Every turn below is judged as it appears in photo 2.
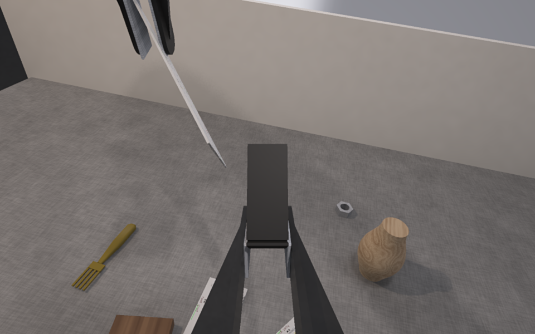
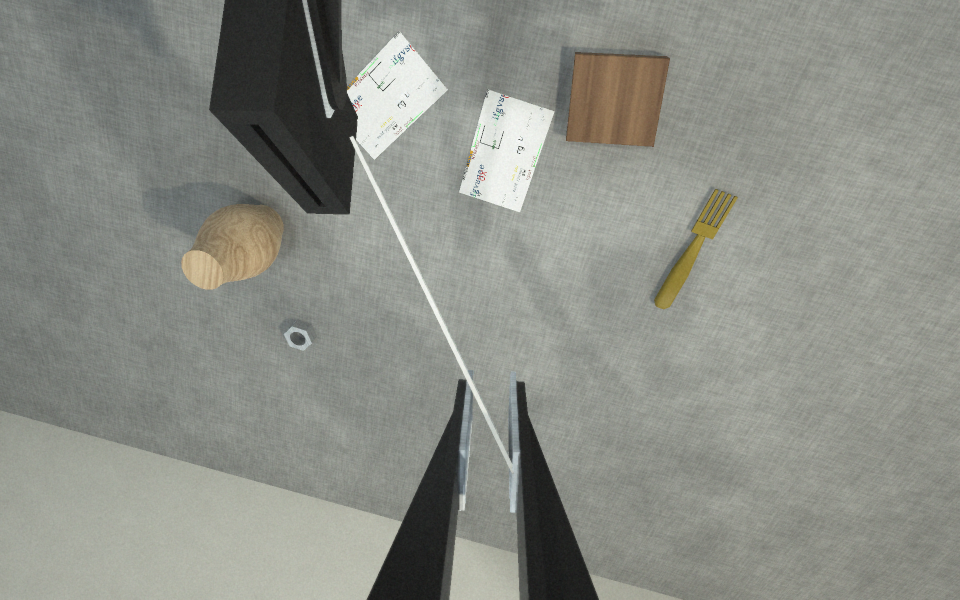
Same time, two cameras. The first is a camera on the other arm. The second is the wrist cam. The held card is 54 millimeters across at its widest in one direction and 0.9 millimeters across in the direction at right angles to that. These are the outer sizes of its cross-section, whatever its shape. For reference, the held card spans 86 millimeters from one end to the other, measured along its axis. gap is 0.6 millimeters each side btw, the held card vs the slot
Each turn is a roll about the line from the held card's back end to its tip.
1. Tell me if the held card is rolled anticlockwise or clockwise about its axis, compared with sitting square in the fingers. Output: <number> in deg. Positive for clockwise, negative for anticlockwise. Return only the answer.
0
